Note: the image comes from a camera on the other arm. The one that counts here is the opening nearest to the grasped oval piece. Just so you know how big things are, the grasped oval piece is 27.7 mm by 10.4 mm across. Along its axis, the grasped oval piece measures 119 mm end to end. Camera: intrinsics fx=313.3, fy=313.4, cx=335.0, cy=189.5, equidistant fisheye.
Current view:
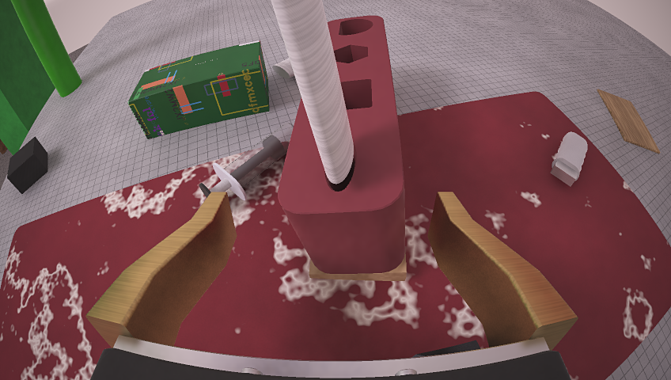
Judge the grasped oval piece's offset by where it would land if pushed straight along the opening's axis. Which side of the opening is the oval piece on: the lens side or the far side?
the lens side
